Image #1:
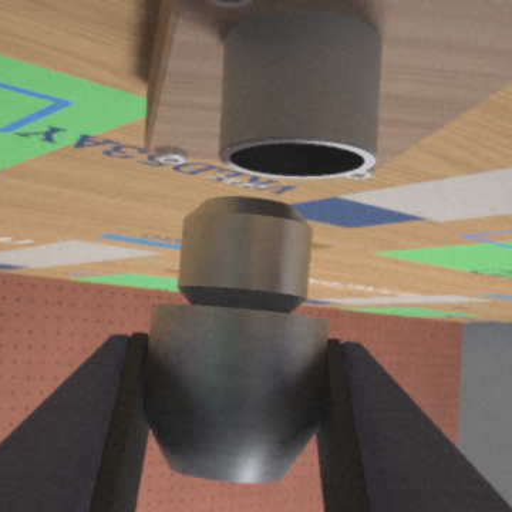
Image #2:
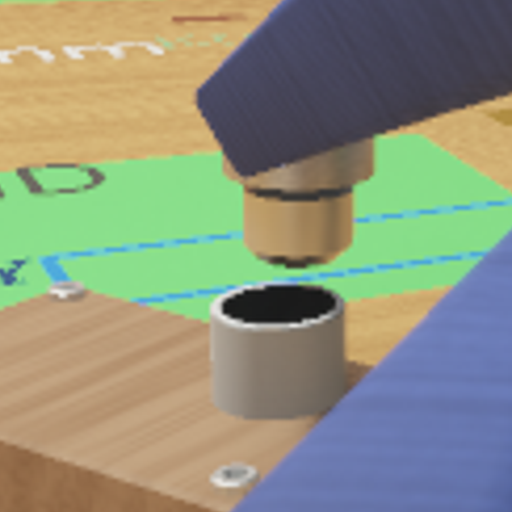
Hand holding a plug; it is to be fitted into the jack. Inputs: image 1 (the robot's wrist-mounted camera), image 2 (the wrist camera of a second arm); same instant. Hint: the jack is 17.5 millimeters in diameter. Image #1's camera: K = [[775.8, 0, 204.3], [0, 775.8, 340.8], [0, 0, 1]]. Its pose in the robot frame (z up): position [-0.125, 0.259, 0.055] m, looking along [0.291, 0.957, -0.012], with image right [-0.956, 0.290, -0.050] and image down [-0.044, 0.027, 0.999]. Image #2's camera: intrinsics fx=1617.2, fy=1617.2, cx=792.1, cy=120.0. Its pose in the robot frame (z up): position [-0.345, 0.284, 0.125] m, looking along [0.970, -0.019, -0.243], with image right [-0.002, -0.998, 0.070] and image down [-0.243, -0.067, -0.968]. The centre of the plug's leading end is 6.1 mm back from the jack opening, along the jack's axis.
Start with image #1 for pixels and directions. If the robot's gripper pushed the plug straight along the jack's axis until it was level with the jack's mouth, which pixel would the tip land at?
[252, 159]
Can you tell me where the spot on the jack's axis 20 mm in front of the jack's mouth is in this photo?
[289, 314]
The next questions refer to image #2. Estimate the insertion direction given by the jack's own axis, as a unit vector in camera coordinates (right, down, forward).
[-0.07, 0.97, 0.24]
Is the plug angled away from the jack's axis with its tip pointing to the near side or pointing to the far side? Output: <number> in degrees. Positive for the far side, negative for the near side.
-2
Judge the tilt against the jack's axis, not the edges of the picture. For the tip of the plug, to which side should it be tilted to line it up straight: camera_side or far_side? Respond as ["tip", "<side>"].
["tip", "far_side"]
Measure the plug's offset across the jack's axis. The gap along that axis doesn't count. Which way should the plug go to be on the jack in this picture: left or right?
left
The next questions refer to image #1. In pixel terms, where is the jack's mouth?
[296, 160]
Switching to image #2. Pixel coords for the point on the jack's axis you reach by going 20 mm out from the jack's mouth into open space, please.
[277, 182]
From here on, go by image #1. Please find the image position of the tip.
[249, 206]
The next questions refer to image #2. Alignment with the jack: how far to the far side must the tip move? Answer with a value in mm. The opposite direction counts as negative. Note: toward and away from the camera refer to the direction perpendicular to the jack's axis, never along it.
-4.9
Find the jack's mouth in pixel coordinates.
[278, 304]
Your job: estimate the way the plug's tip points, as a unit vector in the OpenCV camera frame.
[-0.08, 0.98, 0.20]
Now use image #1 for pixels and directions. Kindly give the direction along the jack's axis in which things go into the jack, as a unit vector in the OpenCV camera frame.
[0.05, -1.00, 0.01]
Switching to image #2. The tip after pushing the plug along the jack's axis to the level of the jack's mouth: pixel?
[298, 293]
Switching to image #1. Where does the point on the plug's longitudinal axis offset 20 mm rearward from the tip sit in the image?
[235, 359]
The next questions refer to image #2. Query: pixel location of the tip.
[298, 256]
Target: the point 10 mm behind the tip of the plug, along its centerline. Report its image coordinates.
[299, 196]
